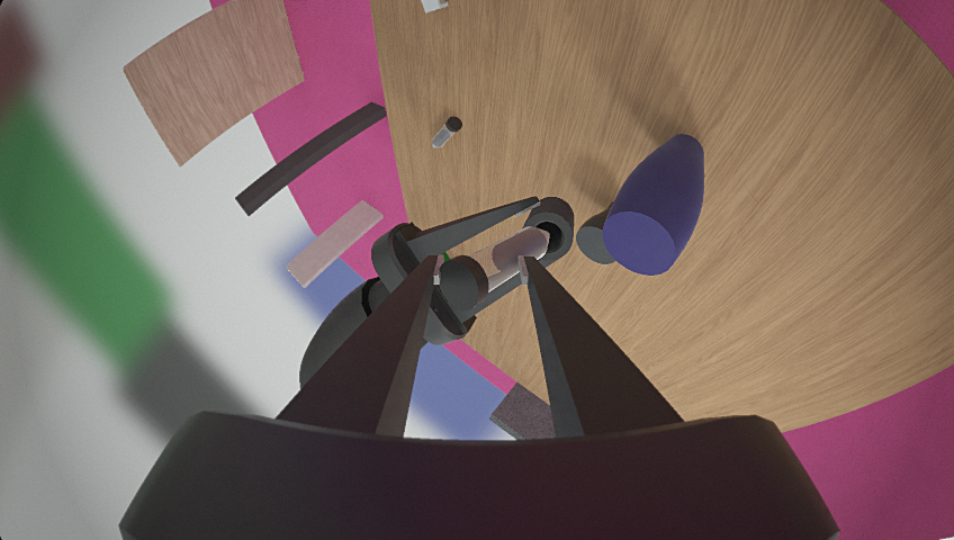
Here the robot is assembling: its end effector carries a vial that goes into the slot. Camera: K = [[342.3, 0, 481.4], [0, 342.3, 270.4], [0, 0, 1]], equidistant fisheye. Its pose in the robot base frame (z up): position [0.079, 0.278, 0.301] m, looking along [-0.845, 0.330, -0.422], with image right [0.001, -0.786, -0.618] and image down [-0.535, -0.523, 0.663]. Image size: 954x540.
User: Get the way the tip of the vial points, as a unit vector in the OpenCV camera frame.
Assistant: [0.61, -0.34, 0.72]
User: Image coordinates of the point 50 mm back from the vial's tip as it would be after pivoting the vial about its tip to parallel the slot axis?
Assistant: (535, 271)
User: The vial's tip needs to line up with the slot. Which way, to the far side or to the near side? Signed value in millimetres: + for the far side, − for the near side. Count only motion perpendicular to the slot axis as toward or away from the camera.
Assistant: 10.8
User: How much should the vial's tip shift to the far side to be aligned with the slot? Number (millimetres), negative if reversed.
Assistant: 10.8
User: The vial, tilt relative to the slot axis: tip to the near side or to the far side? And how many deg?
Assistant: Near side, 4°
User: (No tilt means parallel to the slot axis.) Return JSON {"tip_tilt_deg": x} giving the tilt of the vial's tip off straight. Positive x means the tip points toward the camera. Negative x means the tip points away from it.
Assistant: {"tip_tilt_deg": 4}
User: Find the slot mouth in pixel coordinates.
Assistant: (547, 236)
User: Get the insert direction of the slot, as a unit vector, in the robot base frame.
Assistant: [-0.51, 0.30, -0.81]
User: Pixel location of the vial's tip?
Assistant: (546, 235)
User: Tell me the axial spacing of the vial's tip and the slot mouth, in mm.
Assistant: 27.3 mm
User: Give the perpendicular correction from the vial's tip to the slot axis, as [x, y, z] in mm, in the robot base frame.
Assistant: [-9.3, -2.5, 5.0]
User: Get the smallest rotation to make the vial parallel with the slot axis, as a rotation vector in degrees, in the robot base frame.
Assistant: [19, 7, -9]
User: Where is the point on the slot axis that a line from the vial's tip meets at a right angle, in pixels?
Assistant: (542, 252)
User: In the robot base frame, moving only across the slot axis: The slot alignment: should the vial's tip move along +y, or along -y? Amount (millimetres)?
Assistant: -y, 2.5 mm
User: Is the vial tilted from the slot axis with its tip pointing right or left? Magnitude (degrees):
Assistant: Right, 22°
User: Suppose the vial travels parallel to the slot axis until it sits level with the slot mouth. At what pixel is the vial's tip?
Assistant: (550, 221)
